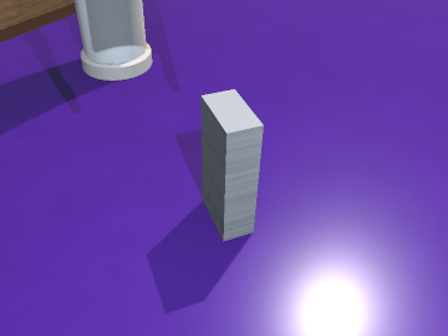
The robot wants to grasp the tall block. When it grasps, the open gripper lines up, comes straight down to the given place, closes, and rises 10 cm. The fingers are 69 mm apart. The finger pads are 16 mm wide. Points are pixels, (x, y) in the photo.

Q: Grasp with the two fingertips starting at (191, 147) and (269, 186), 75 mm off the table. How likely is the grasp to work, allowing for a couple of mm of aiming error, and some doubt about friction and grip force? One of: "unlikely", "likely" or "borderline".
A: unlikely
